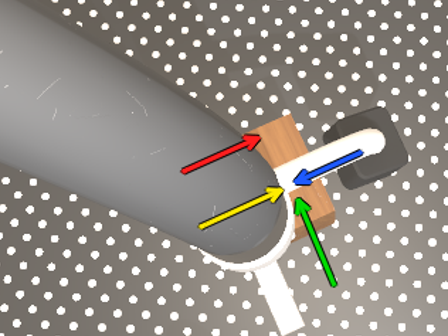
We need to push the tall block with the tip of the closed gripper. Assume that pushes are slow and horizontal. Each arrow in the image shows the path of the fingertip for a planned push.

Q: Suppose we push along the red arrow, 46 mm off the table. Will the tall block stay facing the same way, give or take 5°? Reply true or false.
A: false
